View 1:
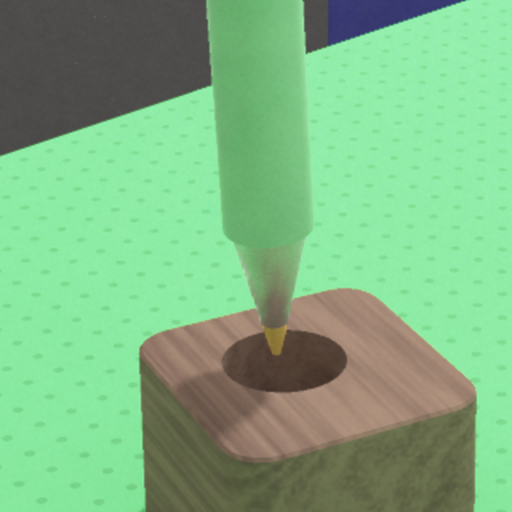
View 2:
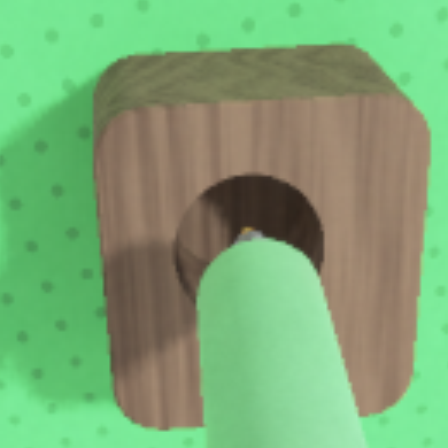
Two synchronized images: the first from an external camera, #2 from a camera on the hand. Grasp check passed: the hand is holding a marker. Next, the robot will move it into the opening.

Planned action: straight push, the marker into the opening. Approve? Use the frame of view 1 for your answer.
No. Swing the marker's tail end 2.2° to the right, pivoting on its leading end. Move the marker 2.8 mm nearer to the camera. Then guide it straight in.
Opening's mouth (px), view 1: [284, 360]
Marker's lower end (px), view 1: [276, 352]
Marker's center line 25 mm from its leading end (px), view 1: [269, 238]
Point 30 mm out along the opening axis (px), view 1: [282, 220]
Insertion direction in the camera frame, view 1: [0.00, 0.93, 0.37]
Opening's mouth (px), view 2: [249, 252]
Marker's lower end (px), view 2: [247, 232]
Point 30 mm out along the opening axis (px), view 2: [272, 326]
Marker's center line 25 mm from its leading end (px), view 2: [258, 293]
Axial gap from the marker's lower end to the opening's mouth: 0.2 mm
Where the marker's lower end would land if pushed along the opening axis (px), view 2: [247, 232]
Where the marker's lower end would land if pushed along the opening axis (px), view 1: [276, 353]
